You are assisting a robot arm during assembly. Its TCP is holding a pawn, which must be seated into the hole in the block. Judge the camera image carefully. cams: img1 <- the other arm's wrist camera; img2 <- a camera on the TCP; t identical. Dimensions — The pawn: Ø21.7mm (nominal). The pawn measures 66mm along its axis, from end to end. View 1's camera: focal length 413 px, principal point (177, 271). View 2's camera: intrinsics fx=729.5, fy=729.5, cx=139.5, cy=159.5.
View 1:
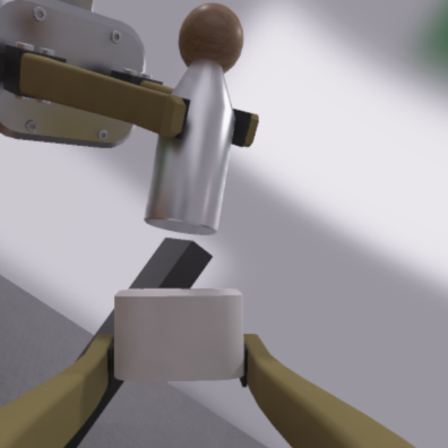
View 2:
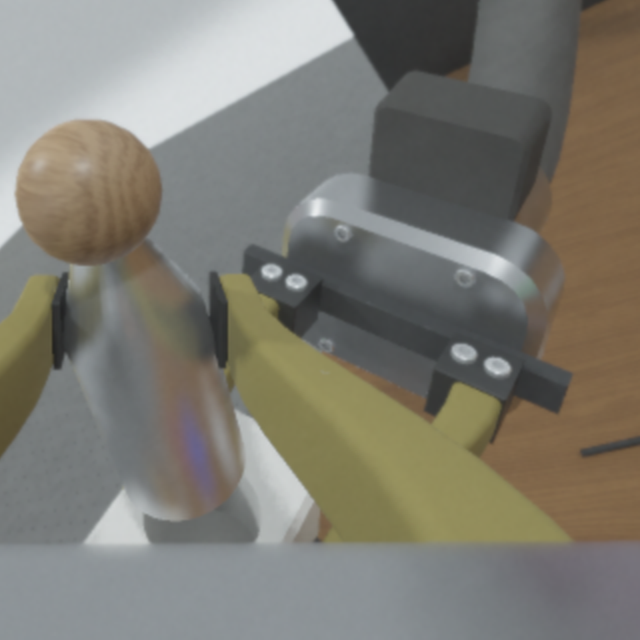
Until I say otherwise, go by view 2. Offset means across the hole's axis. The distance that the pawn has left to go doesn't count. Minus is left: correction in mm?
2.1 mm
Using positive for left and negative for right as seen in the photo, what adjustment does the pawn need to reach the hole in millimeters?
-2.1 mm
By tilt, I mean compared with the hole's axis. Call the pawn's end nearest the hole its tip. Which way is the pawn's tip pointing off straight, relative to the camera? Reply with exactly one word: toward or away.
toward
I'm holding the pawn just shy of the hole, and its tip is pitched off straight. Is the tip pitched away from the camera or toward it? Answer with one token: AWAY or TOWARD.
TOWARD
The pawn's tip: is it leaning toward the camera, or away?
toward
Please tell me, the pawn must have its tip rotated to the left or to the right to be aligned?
To the left.
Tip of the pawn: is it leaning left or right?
Right.
